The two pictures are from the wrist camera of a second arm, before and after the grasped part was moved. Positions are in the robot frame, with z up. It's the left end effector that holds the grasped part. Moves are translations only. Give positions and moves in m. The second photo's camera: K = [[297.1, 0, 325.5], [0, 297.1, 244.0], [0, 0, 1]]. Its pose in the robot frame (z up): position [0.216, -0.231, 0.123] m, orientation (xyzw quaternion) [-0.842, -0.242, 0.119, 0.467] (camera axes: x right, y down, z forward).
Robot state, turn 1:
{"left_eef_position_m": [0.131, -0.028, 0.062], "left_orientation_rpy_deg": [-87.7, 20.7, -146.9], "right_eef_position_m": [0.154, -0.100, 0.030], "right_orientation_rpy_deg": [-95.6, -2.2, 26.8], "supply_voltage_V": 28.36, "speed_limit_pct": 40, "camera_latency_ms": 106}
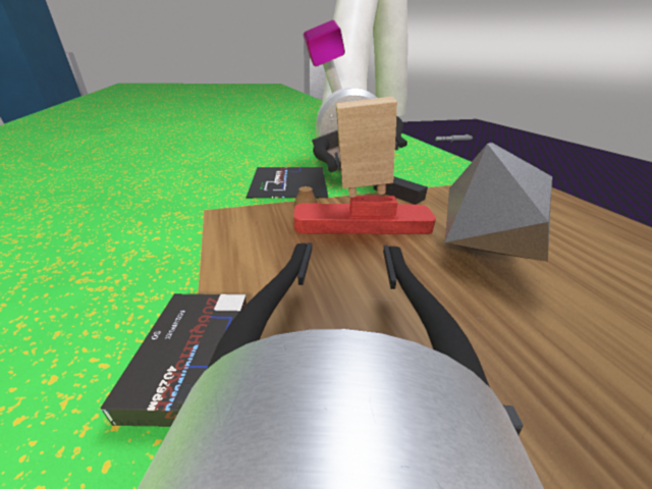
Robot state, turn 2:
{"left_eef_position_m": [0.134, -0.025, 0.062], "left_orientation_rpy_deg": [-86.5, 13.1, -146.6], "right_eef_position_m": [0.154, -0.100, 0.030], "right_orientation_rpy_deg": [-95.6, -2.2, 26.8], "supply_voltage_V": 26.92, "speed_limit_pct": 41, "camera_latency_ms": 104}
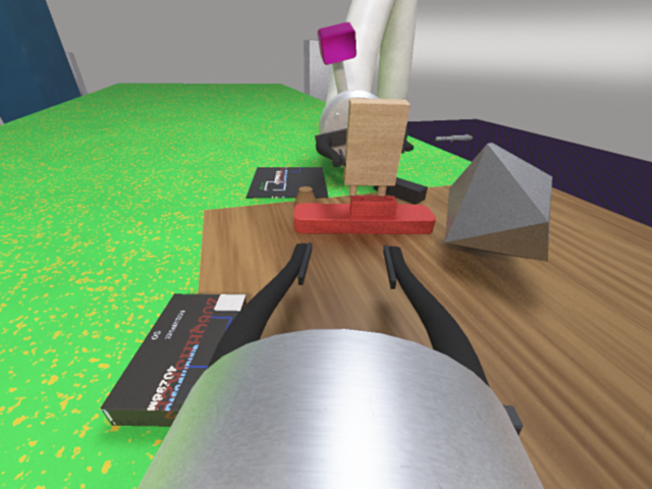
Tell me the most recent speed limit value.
41%
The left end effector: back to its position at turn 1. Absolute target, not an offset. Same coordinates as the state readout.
[0.131, -0.028, 0.062]
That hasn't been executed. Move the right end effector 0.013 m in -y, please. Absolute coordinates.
[0.154, -0.113, 0.030]
